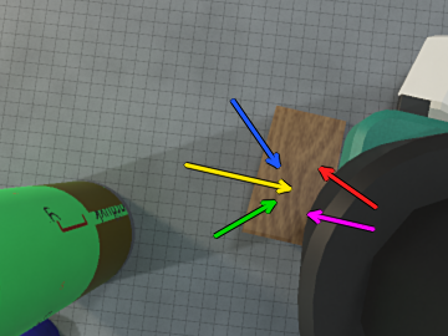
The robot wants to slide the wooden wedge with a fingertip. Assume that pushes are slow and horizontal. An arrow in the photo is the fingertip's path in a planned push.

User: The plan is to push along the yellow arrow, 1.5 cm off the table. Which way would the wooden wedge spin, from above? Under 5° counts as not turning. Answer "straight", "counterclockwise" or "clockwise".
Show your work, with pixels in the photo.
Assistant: The push goes from [186, 165] to [289, 188].
In the photo, it goes mostly right.
The center of mass is at [293, 189].
The push's line passes through the center of mass.
Pushing right, through the center of mass, slides it with almost no turn.
Answer: straight
